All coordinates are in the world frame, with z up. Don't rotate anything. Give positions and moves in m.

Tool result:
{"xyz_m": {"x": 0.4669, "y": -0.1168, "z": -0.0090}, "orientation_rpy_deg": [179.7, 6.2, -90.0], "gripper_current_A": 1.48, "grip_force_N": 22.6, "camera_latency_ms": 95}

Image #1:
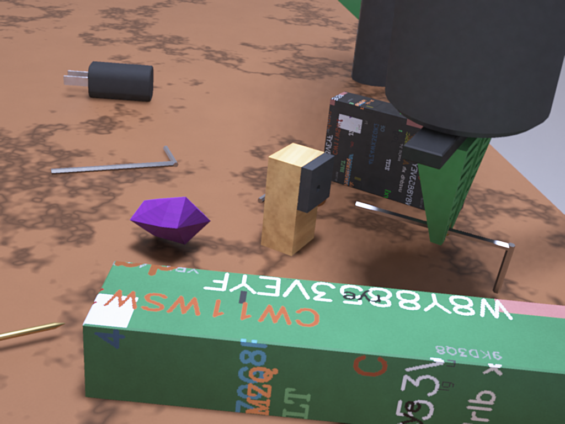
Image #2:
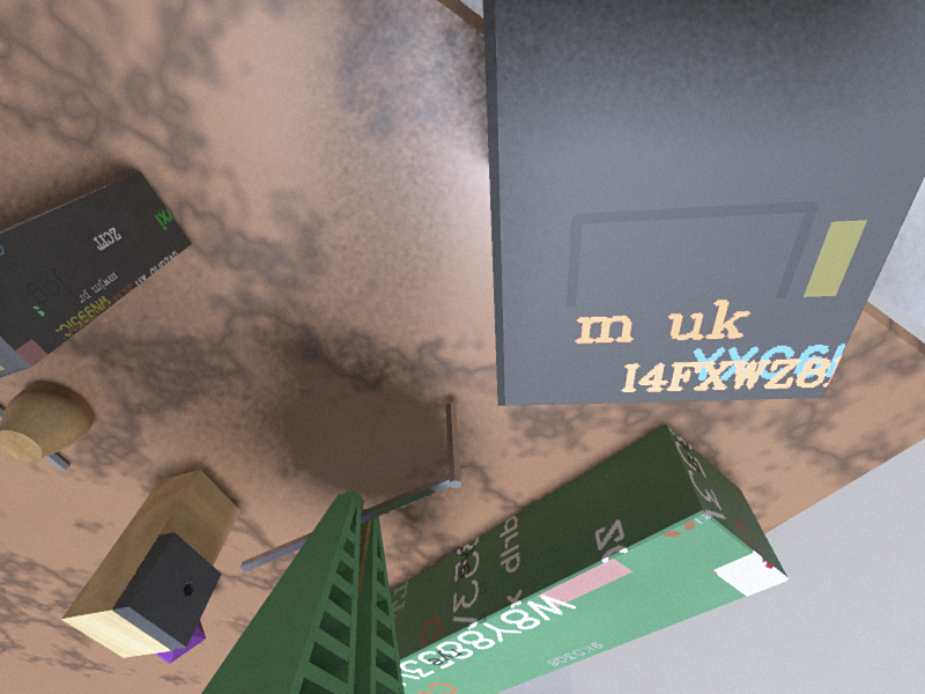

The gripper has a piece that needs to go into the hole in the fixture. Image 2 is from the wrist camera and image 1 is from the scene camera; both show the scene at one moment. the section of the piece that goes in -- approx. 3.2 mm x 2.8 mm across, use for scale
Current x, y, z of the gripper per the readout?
{"x": 0.4669, "y": -0.1168, "z": -0.0090}
